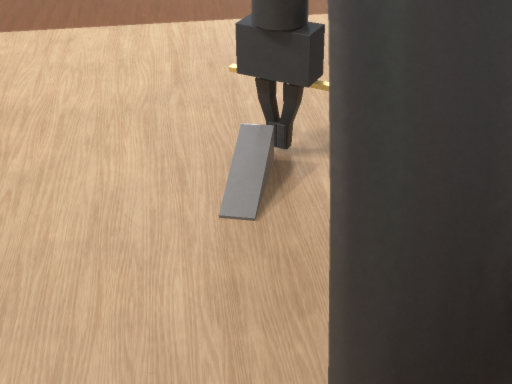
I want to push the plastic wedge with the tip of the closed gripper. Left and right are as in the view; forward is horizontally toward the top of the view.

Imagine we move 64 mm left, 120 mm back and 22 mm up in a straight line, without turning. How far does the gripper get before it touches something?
About 13 mm
